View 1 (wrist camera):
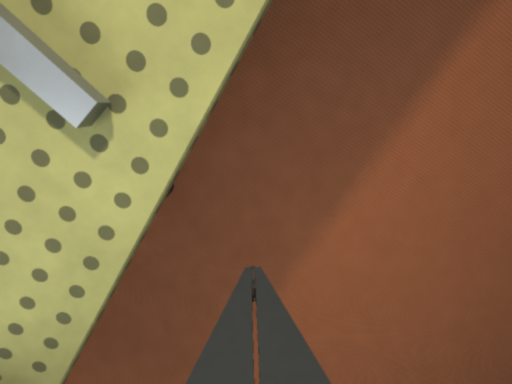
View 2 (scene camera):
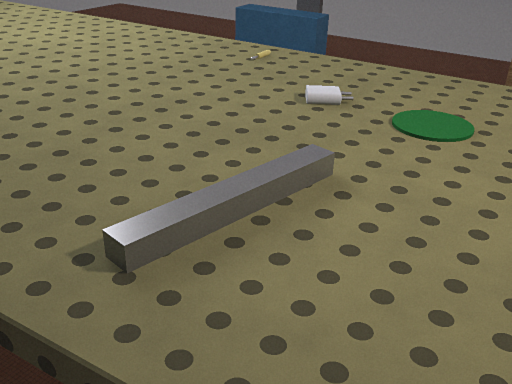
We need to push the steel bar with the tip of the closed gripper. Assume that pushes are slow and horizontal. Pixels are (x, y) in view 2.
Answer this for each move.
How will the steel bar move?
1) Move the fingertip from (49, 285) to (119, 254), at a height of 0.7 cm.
It slides along with almost no turn.
